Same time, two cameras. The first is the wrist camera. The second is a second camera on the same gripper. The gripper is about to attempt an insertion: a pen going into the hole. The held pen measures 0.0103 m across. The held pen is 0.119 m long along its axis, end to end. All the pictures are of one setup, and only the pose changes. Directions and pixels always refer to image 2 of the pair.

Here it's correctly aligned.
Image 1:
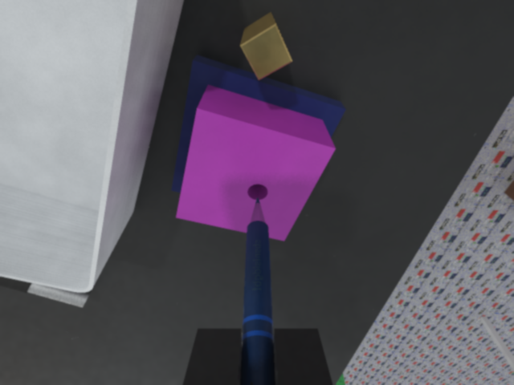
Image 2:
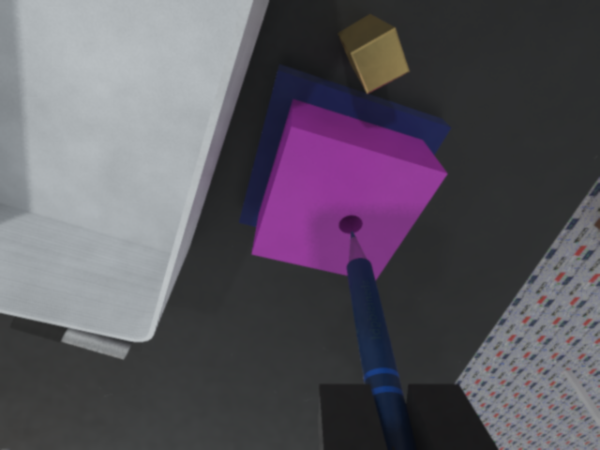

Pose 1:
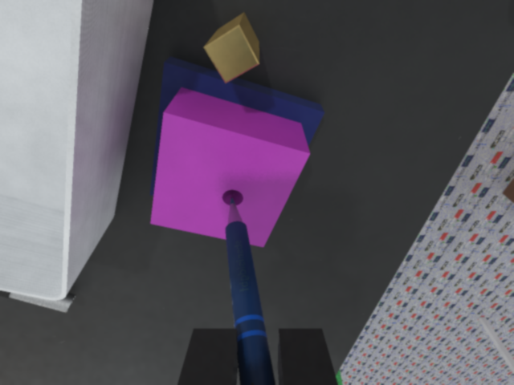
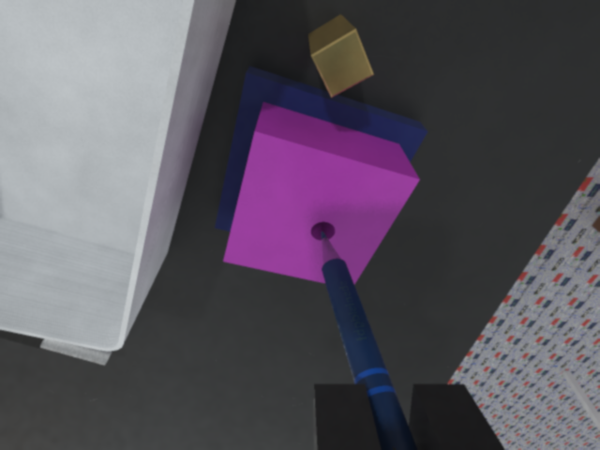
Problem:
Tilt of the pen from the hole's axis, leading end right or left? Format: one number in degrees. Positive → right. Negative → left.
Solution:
-9
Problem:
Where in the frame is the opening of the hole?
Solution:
[322, 231]
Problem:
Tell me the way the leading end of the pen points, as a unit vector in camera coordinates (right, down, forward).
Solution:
[-0.17, -0.59, 0.79]
